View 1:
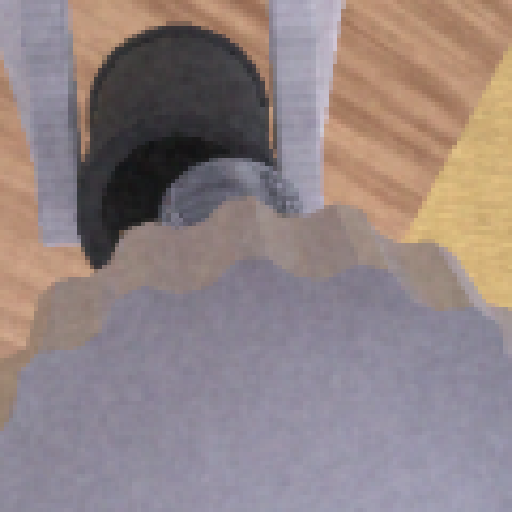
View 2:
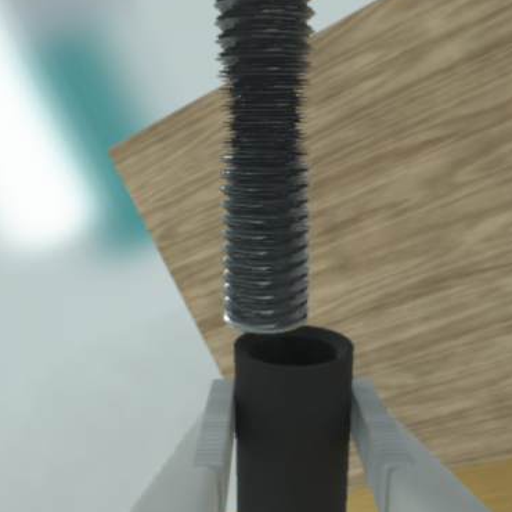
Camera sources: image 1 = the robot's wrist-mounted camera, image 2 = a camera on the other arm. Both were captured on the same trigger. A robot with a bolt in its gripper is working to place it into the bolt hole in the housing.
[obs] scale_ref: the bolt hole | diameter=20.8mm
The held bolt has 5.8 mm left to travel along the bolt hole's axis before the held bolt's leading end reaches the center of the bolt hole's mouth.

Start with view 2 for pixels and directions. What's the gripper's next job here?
Tilt the bolt's back end 2 degrees away from the viewer, pivoting on its leading end. Move the bolt 6.4 mm to the right and 0.6 mm toward the viewer. Then guide it straight in.
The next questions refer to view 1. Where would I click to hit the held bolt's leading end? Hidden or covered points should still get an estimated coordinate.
(230, 230)
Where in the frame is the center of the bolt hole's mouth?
(180, 215)
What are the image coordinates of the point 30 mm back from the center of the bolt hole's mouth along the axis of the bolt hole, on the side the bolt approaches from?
(182, 286)
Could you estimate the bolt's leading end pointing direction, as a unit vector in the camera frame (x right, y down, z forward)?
[-0.03, -0.21, 0.98]
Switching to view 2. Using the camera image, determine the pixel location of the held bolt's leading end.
(265, 319)
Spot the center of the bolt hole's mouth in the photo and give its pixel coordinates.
(293, 344)
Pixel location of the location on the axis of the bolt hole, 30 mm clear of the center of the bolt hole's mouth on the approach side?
(295, 214)
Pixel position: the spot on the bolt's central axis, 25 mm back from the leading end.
(265, 210)
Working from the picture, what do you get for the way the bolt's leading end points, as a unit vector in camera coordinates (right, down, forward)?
[0.01, 0.95, 0.31]
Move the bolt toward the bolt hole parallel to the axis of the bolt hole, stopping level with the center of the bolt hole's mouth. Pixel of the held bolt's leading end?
(265, 343)
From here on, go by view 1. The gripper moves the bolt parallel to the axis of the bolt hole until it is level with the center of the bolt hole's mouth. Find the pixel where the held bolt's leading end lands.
(229, 217)
